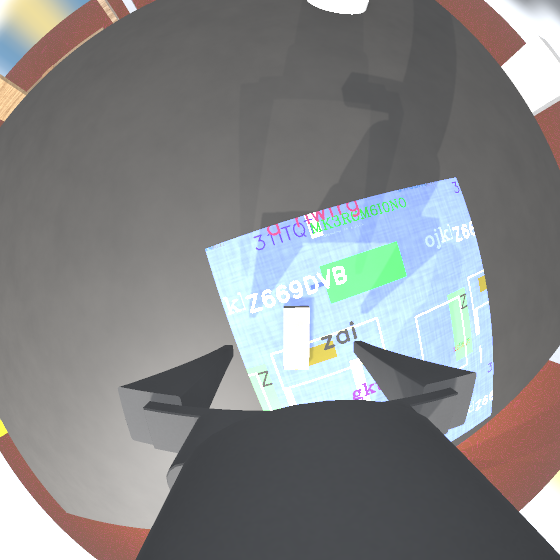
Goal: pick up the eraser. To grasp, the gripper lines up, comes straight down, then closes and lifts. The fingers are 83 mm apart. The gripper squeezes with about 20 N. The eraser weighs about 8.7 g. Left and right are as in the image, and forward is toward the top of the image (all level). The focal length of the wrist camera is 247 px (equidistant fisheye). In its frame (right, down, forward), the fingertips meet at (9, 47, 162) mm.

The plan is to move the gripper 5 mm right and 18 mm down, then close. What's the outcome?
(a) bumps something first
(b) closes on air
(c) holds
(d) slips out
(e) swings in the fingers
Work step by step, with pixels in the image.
Open fingertips: (244, 343) and (353, 339)
Their height above the table: 16 mm
Way in: clear.
Between the pads: nothing. They close 5 mm short of it.
Answer: b

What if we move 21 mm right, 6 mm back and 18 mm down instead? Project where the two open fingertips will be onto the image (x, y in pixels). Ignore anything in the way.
(265, 351) and (372, 345)

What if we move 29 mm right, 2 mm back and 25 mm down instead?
(276, 343) and (378, 337)
